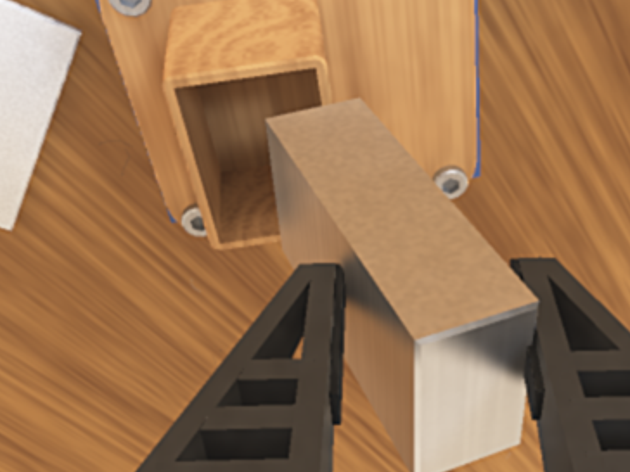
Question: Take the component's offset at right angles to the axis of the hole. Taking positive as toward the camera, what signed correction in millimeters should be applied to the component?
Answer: -1 mm
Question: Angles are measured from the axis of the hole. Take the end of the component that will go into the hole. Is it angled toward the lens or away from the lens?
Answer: Away from the lens
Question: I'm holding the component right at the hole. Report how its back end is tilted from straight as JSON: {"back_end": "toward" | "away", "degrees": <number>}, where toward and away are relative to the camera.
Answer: {"back_end": "toward", "degrees": 3}
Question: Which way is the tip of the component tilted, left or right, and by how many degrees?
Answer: Left, 16 degrees
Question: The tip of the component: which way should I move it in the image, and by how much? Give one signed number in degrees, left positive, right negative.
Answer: -16°
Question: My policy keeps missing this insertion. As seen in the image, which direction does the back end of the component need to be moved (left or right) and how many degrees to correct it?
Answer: Left, 16 degrees
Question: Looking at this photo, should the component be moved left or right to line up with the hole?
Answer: It should be moved left.
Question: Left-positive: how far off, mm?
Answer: -8 mm
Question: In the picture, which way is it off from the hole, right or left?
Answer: right
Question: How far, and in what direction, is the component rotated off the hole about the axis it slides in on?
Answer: 4 degrees clockwise
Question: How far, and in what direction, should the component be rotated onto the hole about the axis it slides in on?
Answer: 4 degrees counterclockwise
